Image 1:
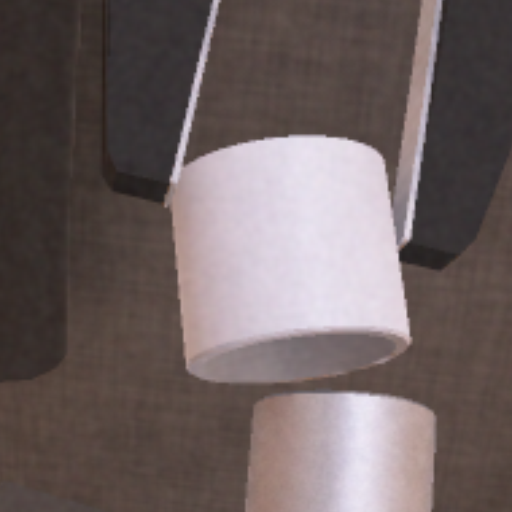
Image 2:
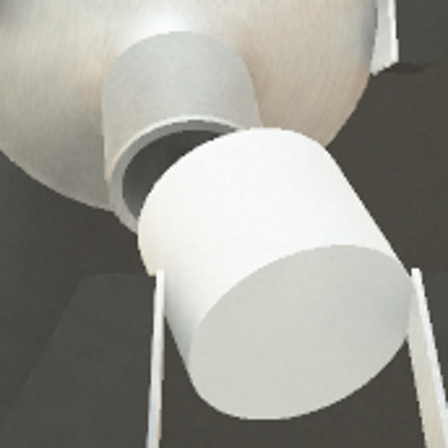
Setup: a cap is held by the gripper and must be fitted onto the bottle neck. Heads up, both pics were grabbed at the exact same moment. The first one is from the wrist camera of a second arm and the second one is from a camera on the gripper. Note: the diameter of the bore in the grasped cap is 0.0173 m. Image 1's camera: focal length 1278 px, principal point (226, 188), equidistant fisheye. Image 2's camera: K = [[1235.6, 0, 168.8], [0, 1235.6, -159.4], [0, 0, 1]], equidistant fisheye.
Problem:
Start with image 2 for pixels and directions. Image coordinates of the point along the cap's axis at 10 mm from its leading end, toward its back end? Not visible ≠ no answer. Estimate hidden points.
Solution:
(276, 283)
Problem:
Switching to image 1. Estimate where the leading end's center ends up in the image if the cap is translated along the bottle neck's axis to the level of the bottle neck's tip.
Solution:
(295, 406)
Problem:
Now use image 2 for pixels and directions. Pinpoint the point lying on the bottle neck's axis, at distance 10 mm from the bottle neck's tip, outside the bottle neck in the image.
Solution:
(201, 253)
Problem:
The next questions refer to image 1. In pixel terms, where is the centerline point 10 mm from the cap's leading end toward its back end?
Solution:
(286, 252)
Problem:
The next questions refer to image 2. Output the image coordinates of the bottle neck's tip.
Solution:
(190, 185)
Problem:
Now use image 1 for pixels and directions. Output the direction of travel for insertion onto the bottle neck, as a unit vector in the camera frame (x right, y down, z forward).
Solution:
[-0.09, 0.92, -0.38]
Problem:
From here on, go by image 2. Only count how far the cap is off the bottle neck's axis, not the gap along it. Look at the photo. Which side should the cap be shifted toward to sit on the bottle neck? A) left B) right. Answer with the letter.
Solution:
A
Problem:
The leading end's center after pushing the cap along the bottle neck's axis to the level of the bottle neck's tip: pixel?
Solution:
(235, 186)
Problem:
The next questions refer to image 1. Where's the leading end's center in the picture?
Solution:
(299, 359)
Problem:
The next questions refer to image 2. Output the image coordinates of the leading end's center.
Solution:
(241, 214)
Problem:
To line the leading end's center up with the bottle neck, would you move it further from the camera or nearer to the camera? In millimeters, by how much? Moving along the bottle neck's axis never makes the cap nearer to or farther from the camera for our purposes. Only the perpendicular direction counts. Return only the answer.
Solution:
Nearer, 1.1 mm
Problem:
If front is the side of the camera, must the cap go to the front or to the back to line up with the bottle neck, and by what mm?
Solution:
To the front, 1.1 mm.
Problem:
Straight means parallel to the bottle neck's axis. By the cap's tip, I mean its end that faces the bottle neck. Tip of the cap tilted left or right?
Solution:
Left
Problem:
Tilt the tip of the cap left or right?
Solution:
Right
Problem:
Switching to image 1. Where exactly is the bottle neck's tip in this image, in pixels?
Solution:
(344, 411)
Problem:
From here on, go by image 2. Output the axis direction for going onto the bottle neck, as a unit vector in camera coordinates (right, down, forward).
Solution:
[-0.08, -0.37, 0.92]
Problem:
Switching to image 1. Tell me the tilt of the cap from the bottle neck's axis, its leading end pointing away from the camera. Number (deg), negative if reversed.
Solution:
2
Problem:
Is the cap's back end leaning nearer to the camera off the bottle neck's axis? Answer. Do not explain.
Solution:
Yes
